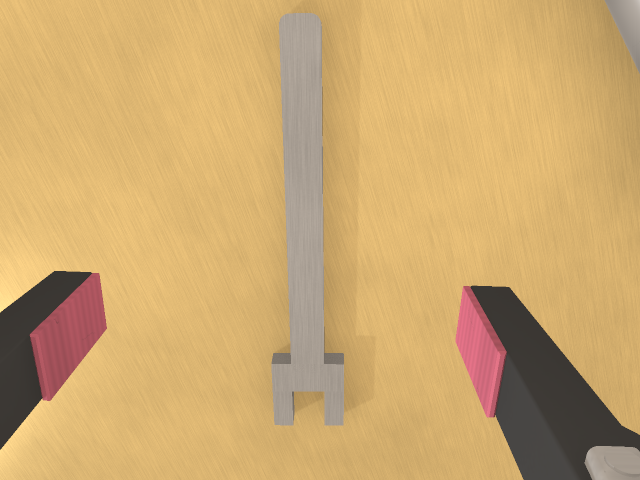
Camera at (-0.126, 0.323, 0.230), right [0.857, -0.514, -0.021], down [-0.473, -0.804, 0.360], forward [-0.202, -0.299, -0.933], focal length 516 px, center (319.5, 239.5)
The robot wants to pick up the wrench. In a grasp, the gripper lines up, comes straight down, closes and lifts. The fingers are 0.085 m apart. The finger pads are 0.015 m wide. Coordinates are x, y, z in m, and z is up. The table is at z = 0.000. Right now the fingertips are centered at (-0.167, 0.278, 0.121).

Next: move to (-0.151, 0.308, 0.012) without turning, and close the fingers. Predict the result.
The fingers miss it, and close on air.

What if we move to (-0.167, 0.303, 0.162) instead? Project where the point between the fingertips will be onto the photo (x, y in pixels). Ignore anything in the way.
(166, 311)

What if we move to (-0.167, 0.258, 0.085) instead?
(325, 301)

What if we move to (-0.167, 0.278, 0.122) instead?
(280, 308)

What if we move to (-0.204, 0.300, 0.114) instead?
(114, 291)
